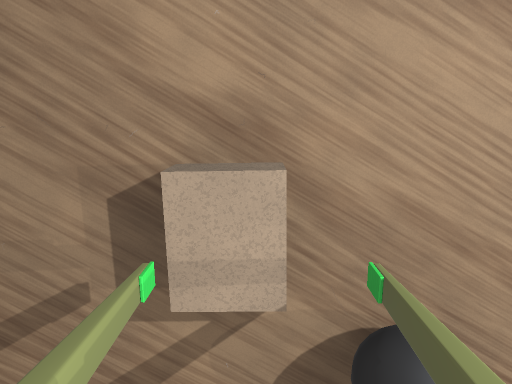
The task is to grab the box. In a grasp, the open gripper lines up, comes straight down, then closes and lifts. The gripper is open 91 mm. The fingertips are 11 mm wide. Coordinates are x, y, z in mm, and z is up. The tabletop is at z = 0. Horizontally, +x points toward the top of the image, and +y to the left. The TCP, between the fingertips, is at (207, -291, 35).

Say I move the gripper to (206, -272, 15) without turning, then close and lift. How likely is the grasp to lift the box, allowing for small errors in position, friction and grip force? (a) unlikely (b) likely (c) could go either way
b
